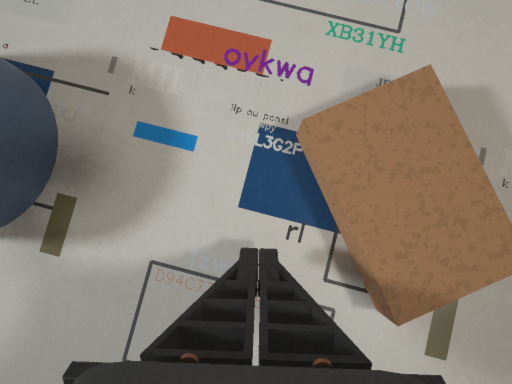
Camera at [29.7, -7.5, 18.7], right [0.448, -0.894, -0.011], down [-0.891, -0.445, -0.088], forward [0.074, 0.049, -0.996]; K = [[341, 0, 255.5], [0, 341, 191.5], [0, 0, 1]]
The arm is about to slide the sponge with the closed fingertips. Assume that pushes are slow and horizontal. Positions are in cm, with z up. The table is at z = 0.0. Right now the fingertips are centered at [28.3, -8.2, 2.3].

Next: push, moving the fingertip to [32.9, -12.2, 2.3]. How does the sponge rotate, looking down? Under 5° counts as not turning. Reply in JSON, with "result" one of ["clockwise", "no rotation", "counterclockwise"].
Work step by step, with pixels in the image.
The push goes from [258, 255] to [375, 206].
In the image, it goes mostly right.
The center of mass is at [401, 193]. Projected to the push's height, it's at [409, 192].
The push's line passes through the center of mass.
Pushing right, through the center of mass, slides it with almost no turn.
Answer: {"result": "no rotation"}

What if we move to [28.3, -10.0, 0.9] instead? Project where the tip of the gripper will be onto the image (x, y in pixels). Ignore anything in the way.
[290, 268]

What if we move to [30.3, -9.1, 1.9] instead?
[294, 226]

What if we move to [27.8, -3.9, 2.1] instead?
[174, 225]

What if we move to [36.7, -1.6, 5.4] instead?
[206, 5]

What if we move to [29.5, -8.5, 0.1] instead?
[274, 234]

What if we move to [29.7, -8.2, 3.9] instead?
[272, 230]
